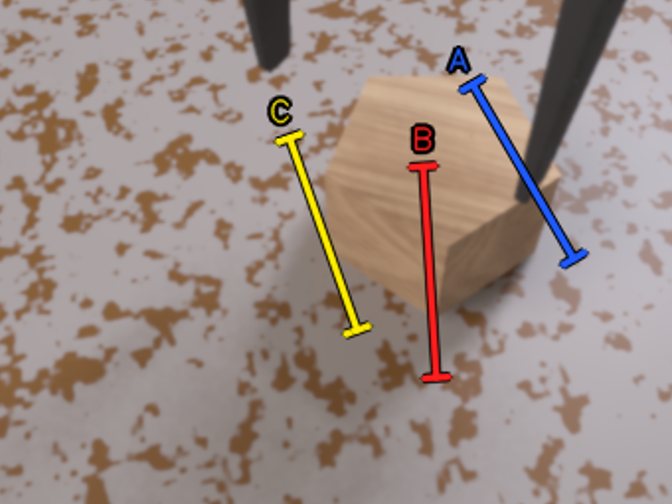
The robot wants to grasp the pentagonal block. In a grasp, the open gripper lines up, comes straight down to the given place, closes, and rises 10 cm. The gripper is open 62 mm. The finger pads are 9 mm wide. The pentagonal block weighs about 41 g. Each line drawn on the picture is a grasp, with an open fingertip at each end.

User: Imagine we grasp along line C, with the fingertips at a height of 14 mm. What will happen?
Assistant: It slips out as the fingers close.
